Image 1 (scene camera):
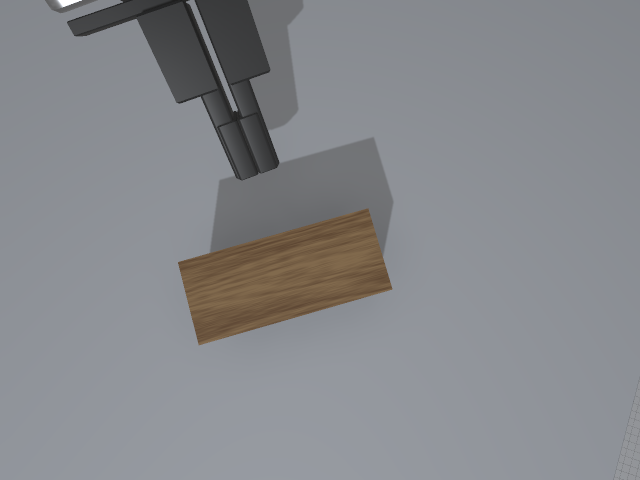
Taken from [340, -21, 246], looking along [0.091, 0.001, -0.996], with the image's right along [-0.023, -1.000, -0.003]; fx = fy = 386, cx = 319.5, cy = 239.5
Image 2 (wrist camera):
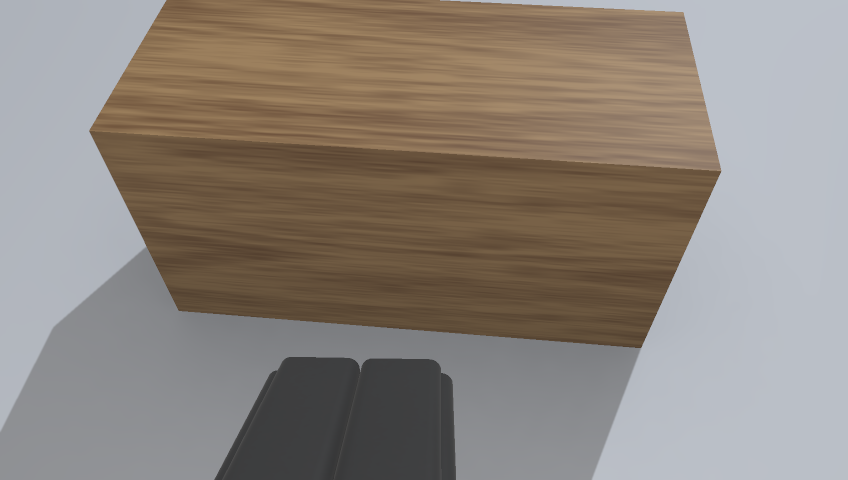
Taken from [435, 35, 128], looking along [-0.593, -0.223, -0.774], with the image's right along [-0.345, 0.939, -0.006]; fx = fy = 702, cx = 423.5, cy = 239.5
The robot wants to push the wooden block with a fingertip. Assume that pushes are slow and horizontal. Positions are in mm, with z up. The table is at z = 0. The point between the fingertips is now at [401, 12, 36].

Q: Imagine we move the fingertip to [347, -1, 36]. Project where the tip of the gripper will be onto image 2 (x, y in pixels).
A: [413, 159]

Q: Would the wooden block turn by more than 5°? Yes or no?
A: No

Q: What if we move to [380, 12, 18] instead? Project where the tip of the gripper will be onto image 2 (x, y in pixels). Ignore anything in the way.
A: [418, 375]

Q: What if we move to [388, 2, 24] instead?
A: [343, 380]

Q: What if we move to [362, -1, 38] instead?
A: [381, 209]
